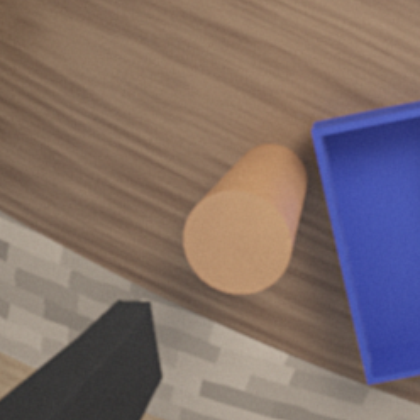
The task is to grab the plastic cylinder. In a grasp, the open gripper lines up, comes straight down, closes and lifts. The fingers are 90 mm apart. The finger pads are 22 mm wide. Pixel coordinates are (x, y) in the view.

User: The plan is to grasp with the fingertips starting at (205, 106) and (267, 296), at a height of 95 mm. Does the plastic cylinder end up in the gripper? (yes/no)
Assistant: yes
